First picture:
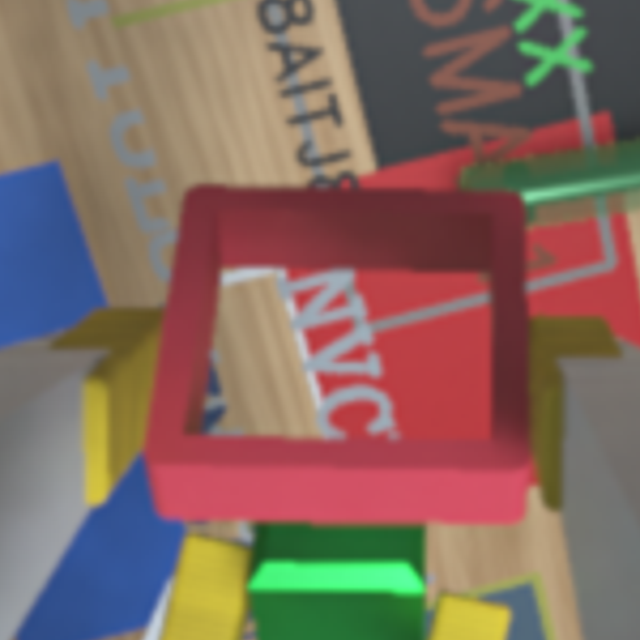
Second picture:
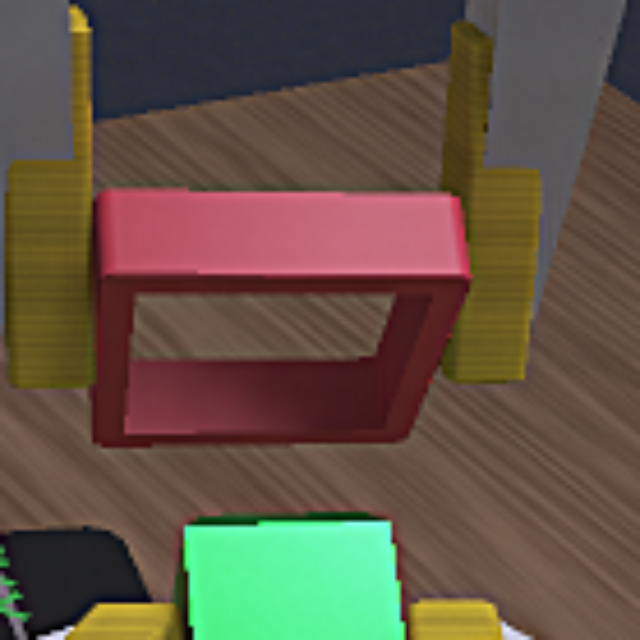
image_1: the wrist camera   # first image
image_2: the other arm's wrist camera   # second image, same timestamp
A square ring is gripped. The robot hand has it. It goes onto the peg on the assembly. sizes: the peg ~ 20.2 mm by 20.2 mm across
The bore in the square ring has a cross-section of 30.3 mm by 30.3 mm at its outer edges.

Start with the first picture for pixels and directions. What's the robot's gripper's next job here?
It's lined up and straight, so guide it straight on.
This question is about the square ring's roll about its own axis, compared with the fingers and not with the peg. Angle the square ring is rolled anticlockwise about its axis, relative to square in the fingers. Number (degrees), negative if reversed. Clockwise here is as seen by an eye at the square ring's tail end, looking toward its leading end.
0
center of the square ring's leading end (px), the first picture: (349, 376)
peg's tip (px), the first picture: (340, 505)
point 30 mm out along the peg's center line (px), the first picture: (329, 345)
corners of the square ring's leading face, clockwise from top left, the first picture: (194, 243), (521, 250), (526, 526), (152, 520)
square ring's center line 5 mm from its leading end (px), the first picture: (348, 347)
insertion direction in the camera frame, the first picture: [-0.03, 0.63, 0.77]
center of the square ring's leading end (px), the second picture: (270, 368)
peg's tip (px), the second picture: (274, 546)
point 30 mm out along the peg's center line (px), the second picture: (249, 295)
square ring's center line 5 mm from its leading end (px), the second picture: (266, 328)
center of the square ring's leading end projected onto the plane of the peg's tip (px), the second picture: (288, 553)
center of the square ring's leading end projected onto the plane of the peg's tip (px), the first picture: (356, 489)
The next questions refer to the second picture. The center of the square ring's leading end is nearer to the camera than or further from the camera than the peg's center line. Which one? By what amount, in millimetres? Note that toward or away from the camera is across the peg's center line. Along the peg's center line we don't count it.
2.5 mm further
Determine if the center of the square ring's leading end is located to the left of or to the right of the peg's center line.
right
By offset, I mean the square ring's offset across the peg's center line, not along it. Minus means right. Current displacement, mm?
-1.4 mm
